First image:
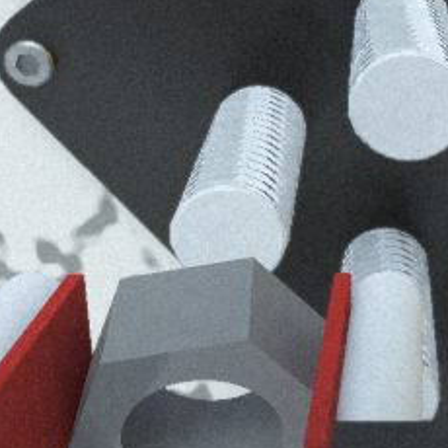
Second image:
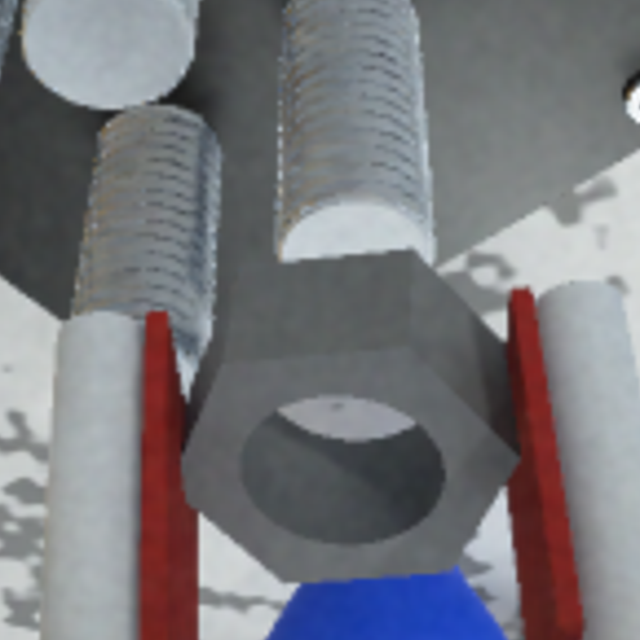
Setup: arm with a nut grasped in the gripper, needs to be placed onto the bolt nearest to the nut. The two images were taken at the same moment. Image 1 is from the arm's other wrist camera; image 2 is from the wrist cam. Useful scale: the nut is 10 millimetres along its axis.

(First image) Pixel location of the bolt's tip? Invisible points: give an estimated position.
[228, 238]

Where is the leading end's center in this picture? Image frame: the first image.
[212, 348]

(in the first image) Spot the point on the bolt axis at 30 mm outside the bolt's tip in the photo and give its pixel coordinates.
[171, 439]

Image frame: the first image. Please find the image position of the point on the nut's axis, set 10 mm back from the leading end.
[203, 436]

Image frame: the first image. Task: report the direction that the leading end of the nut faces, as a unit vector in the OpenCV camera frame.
[-0.13, -0.51, 0.85]

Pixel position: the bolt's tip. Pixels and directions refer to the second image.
[355, 257]

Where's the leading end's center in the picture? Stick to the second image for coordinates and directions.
[351, 369]

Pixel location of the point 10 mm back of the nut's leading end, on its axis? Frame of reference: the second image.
[342, 471]

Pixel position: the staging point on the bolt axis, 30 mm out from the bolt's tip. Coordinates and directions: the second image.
[362, 594]

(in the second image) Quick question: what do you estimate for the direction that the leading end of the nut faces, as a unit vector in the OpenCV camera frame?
[0.06, -0.56, 0.83]

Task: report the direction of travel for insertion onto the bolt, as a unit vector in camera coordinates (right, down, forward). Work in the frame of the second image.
[-0.01, -0.67, 0.74]

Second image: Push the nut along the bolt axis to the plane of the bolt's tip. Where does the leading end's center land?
[349, 225]

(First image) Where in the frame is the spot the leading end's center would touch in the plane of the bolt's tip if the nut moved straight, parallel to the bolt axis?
[234, 267]

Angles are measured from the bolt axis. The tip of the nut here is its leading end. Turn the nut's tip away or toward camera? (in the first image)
away

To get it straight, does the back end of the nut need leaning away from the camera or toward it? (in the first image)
Toward the camera

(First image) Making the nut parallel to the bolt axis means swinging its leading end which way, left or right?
right

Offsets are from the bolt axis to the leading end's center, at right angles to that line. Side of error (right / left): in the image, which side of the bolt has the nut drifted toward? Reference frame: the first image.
Right

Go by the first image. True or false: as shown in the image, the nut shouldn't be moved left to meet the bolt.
False

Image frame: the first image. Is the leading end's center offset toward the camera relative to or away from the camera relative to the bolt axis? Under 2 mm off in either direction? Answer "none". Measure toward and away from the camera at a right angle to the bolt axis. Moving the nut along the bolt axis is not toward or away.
away

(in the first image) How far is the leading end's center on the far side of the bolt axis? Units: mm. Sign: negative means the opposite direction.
3.1

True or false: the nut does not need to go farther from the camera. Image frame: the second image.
False

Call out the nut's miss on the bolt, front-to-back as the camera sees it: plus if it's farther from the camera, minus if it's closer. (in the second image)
-3.3 mm
